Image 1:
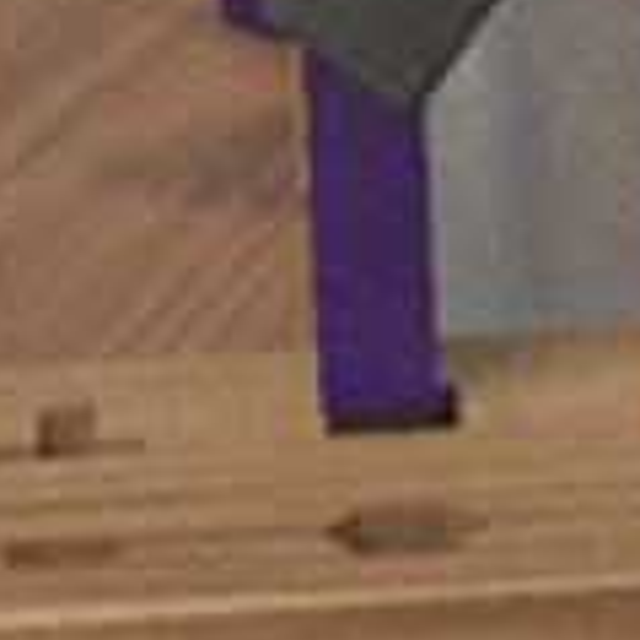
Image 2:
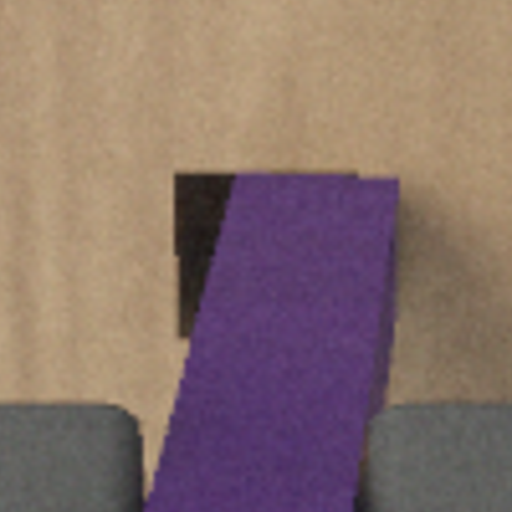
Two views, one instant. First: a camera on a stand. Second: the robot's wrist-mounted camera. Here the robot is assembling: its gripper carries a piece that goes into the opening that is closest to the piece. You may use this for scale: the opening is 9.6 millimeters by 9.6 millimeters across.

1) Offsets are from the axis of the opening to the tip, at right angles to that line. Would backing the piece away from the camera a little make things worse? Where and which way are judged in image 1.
Yes

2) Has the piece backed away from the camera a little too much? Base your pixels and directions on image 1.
Yes

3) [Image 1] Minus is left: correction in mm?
1 mm

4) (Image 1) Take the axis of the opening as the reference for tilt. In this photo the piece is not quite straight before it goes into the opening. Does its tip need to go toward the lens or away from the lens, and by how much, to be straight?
Toward the lens, 5°
